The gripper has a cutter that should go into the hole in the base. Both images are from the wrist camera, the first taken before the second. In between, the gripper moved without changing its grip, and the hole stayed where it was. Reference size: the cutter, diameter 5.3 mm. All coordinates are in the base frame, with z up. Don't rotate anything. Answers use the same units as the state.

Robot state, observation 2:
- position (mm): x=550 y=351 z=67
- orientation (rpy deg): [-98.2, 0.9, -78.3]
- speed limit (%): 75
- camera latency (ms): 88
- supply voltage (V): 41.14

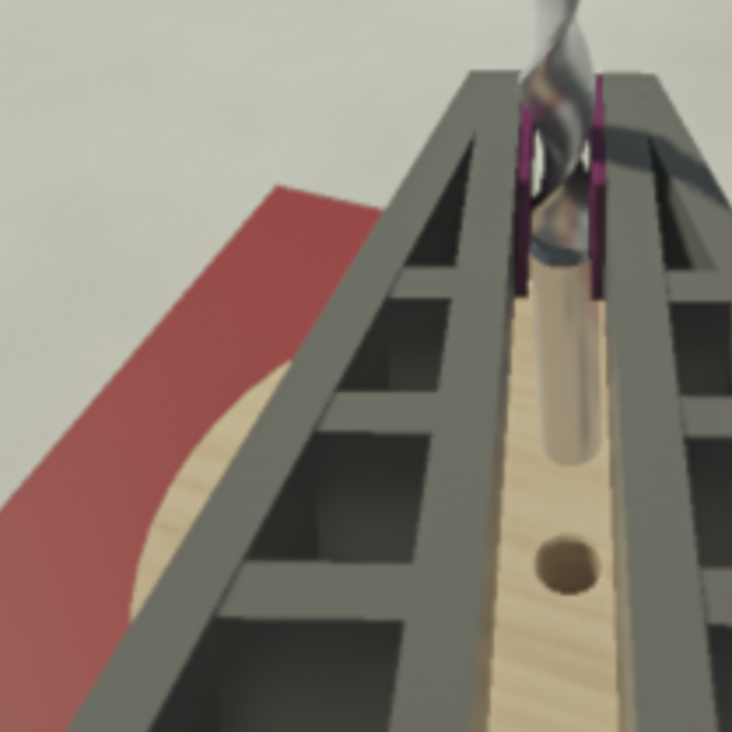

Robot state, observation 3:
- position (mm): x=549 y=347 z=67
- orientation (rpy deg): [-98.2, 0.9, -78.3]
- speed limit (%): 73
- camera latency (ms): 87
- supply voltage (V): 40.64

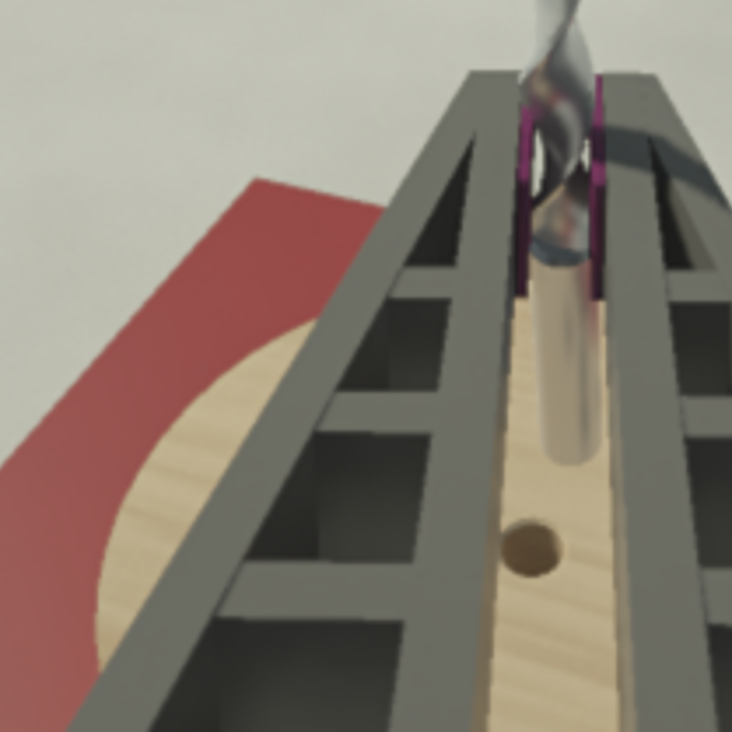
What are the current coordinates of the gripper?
x=549 y=347 z=67
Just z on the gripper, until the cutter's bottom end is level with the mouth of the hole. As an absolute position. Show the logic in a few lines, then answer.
Now at x=549 y=347 z=67
Move by x=0 y=0 z=-12
x: 549 + 0 = 549
y: 347 + 0 = 347
z: 67 - 12 = 55
Answer: x=549 y=347 z=55
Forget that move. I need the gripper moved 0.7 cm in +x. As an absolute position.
x=556 y=347 z=67
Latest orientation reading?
[-98.2, 0.9, -78.3]
